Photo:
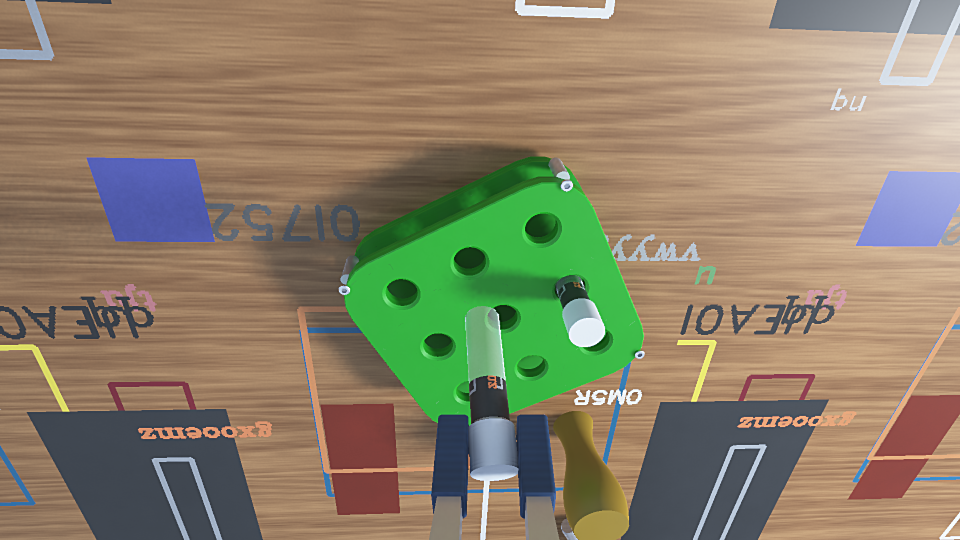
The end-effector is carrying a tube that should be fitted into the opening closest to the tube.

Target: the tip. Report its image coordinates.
[481, 314]
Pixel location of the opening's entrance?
[469, 263]
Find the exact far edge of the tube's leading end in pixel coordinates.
[482, 322]
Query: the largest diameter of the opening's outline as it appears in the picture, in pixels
33 px
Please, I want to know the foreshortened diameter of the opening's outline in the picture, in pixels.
28 px
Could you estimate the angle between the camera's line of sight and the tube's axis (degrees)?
56°
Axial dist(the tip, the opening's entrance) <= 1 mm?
No
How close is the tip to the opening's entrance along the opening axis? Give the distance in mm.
35.9 mm
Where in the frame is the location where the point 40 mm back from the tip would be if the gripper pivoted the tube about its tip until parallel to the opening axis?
[492, 410]
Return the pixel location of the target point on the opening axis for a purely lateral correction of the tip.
[475, 321]
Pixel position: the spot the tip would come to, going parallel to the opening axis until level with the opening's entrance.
[475, 257]
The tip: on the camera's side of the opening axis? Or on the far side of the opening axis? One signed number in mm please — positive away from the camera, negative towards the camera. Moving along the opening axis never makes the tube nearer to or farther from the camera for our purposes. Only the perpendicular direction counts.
-2.2
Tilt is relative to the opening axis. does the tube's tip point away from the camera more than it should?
no
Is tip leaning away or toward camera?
toward
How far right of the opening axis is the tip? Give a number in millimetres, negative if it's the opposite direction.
+2.2
